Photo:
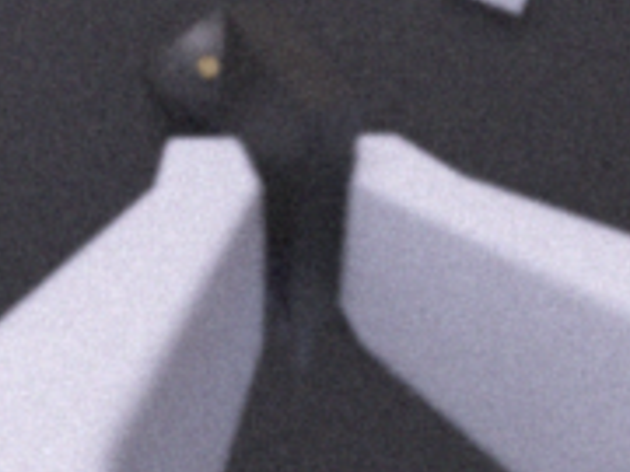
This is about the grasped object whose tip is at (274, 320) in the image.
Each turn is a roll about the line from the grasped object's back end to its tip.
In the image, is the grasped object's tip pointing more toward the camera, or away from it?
Away
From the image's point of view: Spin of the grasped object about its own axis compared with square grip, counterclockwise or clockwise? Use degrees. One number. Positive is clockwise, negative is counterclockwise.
-16
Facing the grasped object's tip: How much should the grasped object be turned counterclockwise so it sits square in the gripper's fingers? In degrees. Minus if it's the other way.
16
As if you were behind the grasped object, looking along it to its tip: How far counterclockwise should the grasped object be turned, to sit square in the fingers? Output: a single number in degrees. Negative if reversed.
-16
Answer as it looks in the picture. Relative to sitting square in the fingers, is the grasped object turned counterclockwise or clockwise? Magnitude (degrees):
Counterclockwise, 16°
